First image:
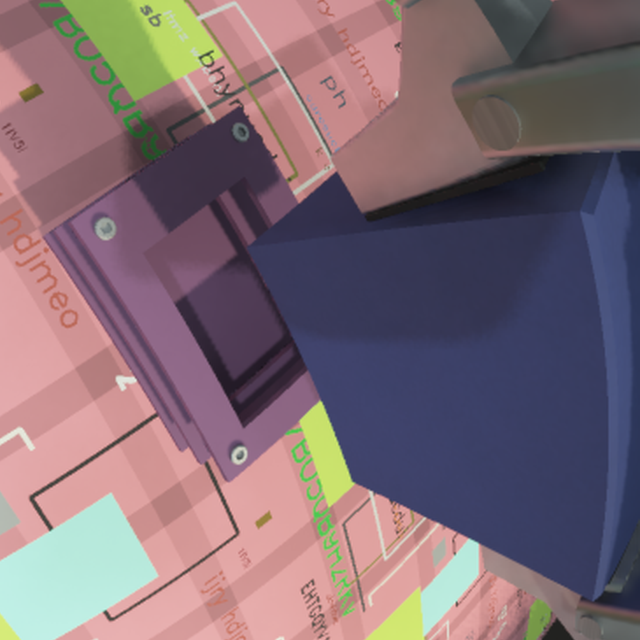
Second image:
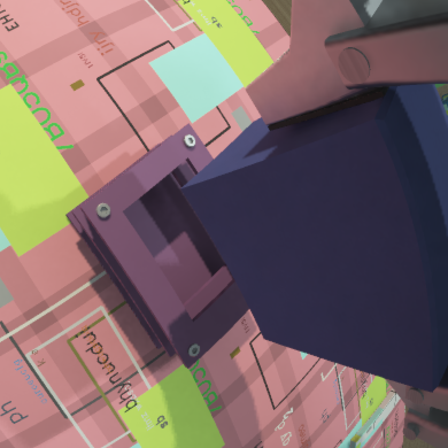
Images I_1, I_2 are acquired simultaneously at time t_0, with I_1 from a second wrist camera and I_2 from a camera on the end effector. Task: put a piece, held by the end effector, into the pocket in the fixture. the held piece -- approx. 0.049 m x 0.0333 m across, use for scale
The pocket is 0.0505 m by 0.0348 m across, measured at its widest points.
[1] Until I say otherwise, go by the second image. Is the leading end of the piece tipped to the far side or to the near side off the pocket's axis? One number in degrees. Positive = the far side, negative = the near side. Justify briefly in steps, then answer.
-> If it were straight, the piece would be seen about 43° from end-on
It's seen about 43° from end-on
Its rear end leans 43 - 43 = 0°
So: 0
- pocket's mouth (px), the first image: (249, 303)
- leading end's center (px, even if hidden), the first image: (363, 318)
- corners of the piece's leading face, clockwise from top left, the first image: (249, 249), (355, 158), (439, 371), (350, 474)
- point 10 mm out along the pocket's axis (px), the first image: (272, 304)
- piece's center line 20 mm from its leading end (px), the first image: (448, 325)
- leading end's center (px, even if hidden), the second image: (264, 229)
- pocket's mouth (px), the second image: (194, 239)
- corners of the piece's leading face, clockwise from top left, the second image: (183, 190), (251, 126), (320, 260), (262, 334)
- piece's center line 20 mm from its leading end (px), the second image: (317, 225)
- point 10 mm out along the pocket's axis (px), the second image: (208, 239)
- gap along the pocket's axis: 39.7 mm
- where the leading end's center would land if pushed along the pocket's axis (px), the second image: (194, 235)
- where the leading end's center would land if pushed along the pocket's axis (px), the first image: (249, 310)
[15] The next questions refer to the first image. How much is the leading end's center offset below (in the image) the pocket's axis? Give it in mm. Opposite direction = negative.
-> +1.7
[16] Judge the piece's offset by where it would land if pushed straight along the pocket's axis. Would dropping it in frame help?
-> No
